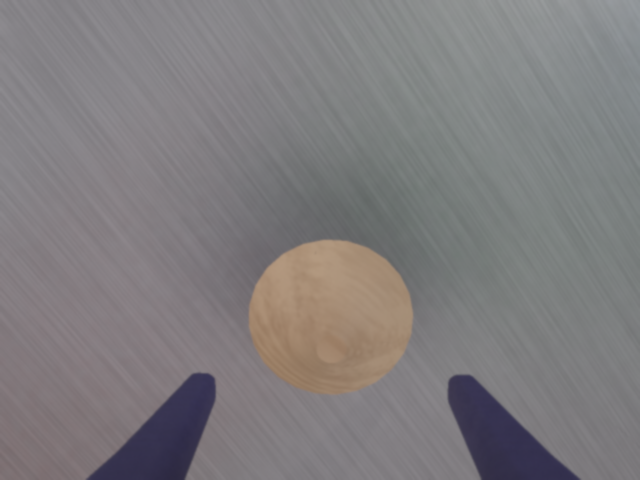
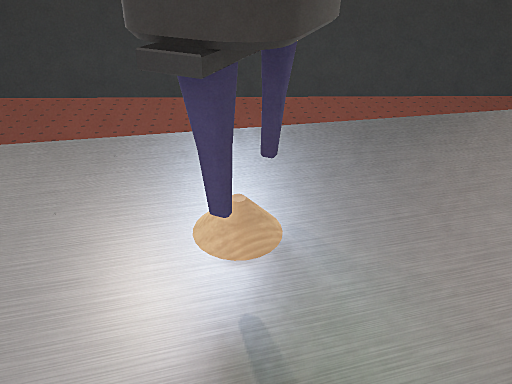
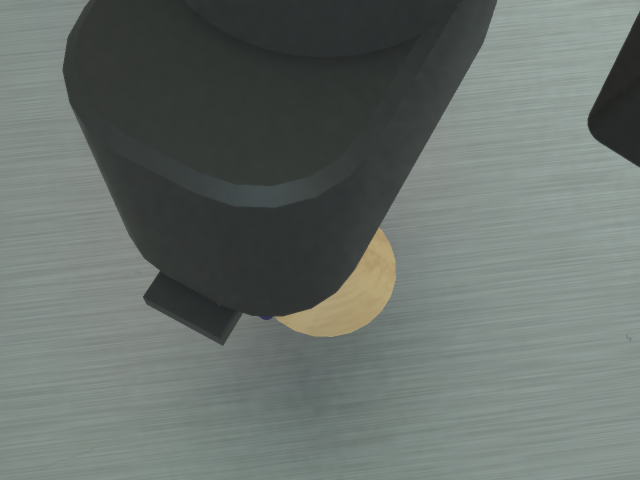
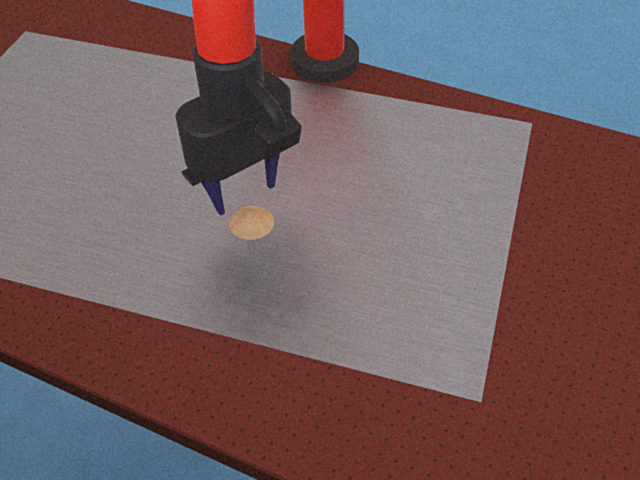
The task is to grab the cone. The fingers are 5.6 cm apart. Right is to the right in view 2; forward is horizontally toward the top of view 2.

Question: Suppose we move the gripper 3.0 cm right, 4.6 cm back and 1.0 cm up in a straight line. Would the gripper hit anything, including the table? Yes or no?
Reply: No
